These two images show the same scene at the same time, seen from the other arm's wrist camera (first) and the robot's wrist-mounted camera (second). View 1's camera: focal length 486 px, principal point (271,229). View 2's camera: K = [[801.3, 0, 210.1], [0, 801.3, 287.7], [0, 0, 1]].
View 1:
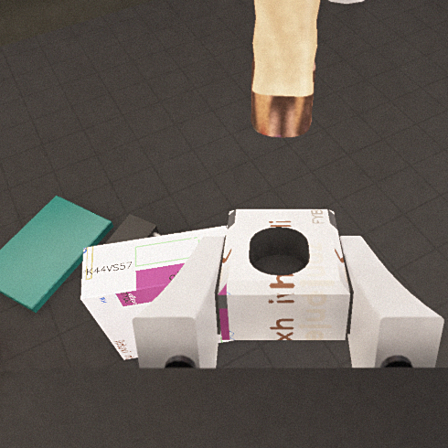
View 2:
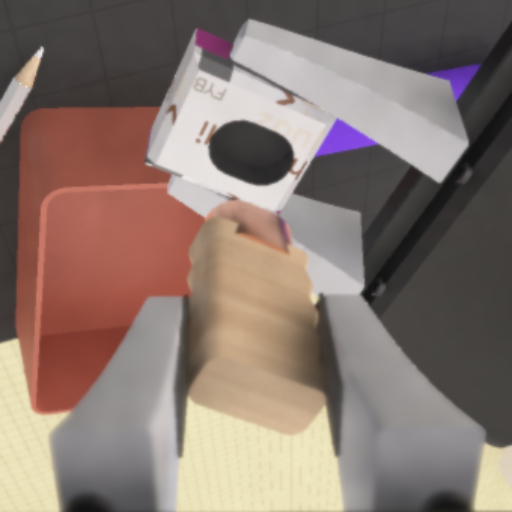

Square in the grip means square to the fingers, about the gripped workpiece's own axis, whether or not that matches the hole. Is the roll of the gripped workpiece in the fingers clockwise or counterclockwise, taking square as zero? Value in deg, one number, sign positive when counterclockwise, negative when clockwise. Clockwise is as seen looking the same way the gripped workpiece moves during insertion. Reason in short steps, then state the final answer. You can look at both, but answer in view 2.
Across its leading end, its midline runs from (208,214) to (284,245)
Square in the fingers, that would run from (204,231) to (289,229)
So it's rolled about 27° clockwise
So: -27
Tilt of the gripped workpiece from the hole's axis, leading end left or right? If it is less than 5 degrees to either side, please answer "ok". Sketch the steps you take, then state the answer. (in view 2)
Leading end at (247,230)
30 mm back along its center line: (253,332)
If it were straight, that would be at (250,337)
The difference has a component of 3.3 px right
At about 6.29 px/mm, that's 3.3 / 6.29 = 0.5 mm
Its back end leans asin(0.5 / 30) = 1° that way, so its leading end points left
So: ok
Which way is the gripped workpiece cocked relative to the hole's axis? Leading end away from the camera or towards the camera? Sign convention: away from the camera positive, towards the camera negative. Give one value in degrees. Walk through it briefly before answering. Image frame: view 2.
Leading end at (247,230)
30 mm back along its center line: (253,332)
If it were straight, that would be at (250,337)
The difference has a component of 4.5 px towards the camera
At about 4.67 px/mm, that's 4.5 / 4.67 = 1.0 mm
Its back end leans asin(1.0 / 30) = 2° that way, so its leading end points away from the camera
So: 2
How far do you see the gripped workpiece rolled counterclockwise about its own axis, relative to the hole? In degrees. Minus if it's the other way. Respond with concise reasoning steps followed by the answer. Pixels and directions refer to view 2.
Across its leading end, its midline runs from (208,214) to (284,245)
Matched to the hole, that would run from (208,215) to (284,244)
So it's rolled about 1° clockwise
So: -1
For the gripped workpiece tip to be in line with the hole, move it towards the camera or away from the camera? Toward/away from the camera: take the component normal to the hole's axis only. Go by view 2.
away
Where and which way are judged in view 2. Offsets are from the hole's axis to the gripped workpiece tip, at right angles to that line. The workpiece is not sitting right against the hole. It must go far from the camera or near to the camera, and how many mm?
Far from the camera, by 1.0 mm.
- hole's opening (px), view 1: (279,249)
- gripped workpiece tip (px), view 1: (280,121)
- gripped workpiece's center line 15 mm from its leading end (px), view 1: (284,44)
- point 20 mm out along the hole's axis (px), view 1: (279,173)
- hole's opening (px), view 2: (251,153)
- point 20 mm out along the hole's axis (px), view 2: (253,203)
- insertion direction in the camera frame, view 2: [0.02, -0.63, 0.78]
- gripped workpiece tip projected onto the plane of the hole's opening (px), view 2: (244,150)
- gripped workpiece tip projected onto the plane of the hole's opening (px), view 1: (279,245)
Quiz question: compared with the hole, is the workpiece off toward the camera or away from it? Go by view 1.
Away from it
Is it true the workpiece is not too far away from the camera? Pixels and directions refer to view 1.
No
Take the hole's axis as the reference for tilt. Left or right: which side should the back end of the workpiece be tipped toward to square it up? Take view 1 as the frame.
Left
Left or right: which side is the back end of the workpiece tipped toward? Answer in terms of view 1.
Right
